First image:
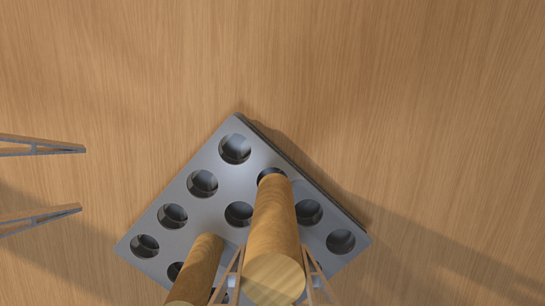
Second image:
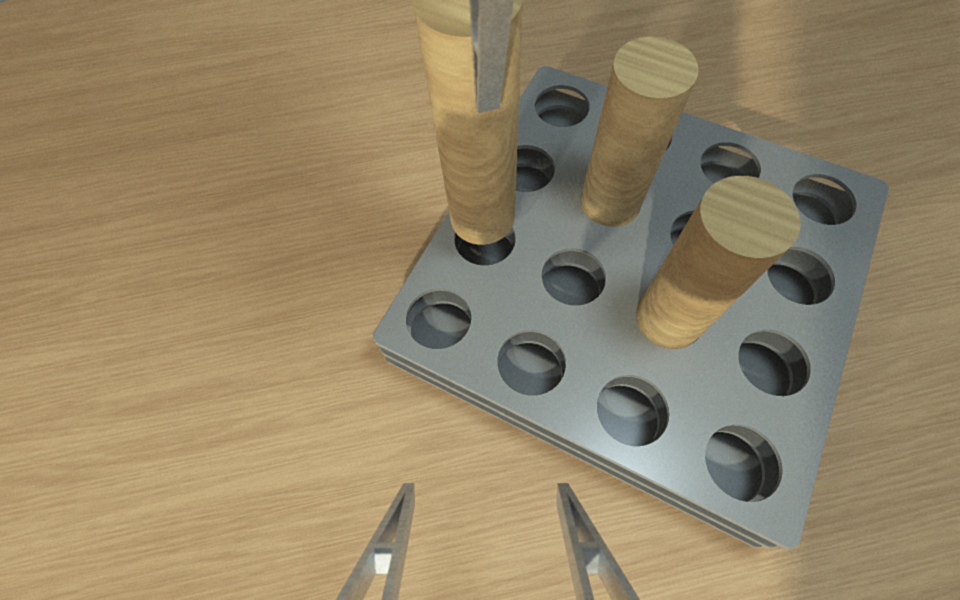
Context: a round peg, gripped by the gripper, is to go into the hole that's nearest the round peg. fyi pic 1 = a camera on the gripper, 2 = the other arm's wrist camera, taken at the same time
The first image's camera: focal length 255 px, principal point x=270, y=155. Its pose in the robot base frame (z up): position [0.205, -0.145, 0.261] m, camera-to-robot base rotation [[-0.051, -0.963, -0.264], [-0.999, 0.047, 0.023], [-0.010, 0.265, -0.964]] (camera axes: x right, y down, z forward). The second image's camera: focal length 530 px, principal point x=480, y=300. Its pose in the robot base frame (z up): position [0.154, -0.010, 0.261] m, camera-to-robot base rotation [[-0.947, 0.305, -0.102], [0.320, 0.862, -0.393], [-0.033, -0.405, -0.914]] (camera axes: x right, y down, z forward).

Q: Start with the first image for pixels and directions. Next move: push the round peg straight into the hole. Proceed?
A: Not yet. Move the round peg 2.2 mm left. Then slide it straight in.
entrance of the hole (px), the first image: x=272, y=182
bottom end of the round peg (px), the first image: x=274, y=189
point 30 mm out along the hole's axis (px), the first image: x=272, y=195
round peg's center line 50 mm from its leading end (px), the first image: x=274, y=215
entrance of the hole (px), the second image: x=484, y=238
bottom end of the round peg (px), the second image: x=482, y=216
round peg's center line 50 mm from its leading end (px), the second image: x=477, y=147
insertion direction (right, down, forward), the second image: [0.03, 0.41, 0.91]
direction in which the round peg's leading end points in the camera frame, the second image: [0.04, 0.39, 0.92]
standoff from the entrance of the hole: 16.9 mm
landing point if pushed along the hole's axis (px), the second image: x=483, y=234
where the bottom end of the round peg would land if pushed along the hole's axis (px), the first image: x=274, y=182

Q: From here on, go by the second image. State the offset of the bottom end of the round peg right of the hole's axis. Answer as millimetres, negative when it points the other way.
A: -0.6

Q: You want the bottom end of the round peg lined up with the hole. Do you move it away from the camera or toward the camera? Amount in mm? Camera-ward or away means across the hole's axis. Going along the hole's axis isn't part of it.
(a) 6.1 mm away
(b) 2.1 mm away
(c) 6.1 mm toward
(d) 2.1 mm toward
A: d

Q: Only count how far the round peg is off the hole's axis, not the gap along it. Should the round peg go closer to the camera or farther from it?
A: Closer
